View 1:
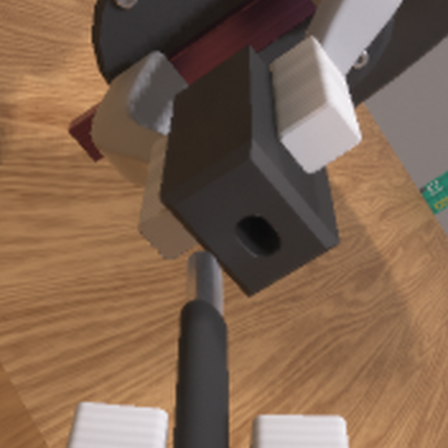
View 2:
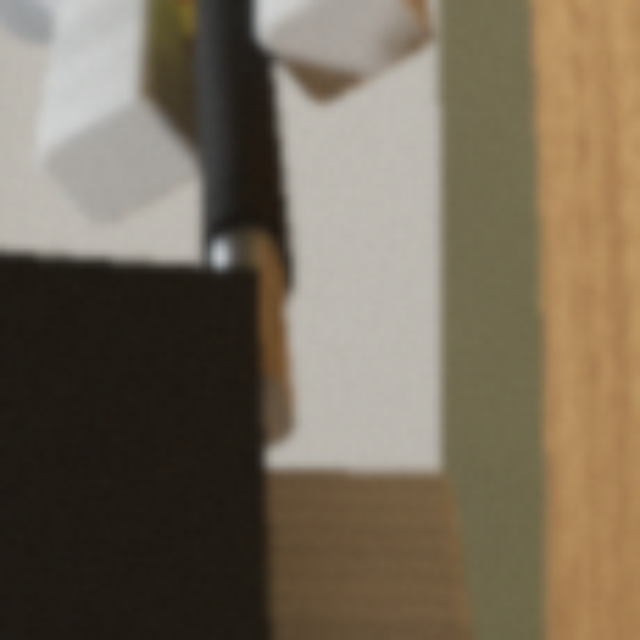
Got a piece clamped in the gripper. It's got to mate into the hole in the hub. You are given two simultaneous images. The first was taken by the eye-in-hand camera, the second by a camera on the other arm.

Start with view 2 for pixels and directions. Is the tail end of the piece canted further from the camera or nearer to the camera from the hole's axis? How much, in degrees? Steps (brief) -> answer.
Tip at [257, 411]
30 mm back along its center line: [240, 133]
If it were straight, that would be at [249, 130]
The difference has a component of 3.3 px further from the camera
At about 11.3 px/mm, that's 3.3 / 11.3 = 0.3 mm
Its tail end leans asin(0.3 / 30) = 1° that way, so its tip points nearer to the camera
Answer: Further, 1 deg
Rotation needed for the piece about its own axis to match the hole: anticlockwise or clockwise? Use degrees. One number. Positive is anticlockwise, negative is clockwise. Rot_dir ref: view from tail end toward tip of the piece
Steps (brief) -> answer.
Across its tip, its midline runs from [222, 417] to [292, 405]
Matched to the hole, that would run from [222, 410] to [292, 413]
So it's rolled about 16° clockwise
Answer: 16
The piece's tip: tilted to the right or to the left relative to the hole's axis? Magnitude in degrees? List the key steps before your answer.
Tip at [257, 411]
30 mm back along its center line: [240, 133]
If it were straight, that would be at [249, 130]
The difference has a component of 8.9 px to the left
At about 13.97 px/mm, that's 8.9 / 13.97 = 0.6 mm
Its tail end leans asin(0.6 / 30) = 1° that way, so its tip points to the right
Answer: Right, 1 deg
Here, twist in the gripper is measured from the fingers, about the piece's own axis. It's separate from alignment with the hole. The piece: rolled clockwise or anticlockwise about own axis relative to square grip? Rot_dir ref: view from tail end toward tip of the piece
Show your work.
Across its tip, its midline runs from [222, 417] to [292, 405]
Square in the fingers, that would run from [228, 427] to [287, 396]
So it's rolled about 23° anticlockwise
Answer: Anticlockwise
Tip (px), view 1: [205, 267]
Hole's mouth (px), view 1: [258, 236]
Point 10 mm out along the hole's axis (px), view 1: [259, 275]
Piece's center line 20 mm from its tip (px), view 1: [203, 352]
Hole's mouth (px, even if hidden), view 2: [95, 407]
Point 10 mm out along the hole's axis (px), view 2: [103, 302]
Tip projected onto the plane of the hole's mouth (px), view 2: [257, 414]
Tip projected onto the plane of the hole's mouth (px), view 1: [205, 266]
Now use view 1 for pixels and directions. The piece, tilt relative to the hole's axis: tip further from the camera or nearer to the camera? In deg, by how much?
0 deg
